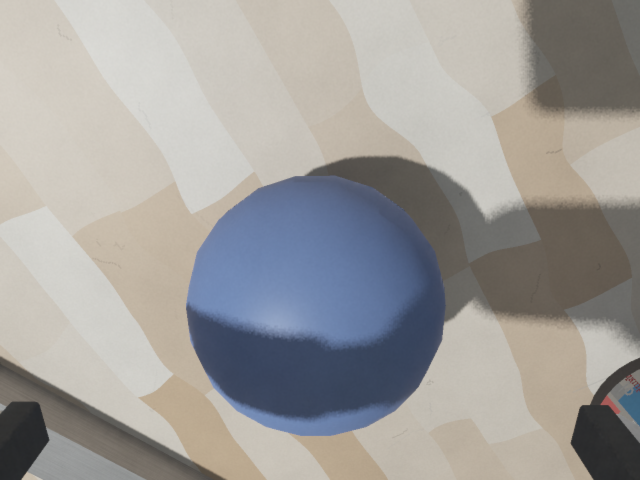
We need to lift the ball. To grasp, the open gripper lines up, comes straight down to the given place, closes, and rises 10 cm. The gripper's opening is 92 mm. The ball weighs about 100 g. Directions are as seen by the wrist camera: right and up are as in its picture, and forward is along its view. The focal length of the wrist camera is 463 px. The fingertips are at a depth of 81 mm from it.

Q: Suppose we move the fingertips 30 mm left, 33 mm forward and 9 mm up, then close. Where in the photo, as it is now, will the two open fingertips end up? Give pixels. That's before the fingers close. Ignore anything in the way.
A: (3, 331) and (377, 333)

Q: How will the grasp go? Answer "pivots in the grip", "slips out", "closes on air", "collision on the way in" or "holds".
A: collision on the way in
